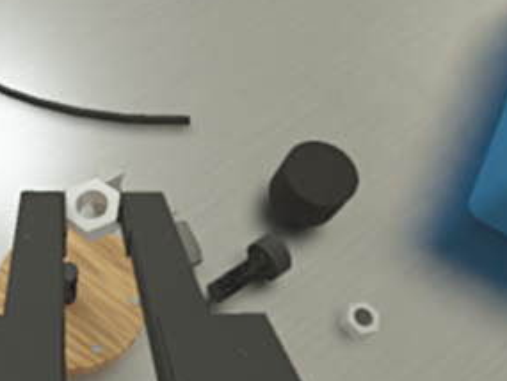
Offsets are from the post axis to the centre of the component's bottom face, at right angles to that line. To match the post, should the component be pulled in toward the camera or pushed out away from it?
Pushed out
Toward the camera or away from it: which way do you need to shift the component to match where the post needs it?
Away
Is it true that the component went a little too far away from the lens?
No
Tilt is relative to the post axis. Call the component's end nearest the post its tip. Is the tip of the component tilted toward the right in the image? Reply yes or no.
yes
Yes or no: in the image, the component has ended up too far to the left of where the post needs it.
No
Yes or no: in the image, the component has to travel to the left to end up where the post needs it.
Yes
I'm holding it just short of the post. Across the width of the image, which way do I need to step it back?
To the left.
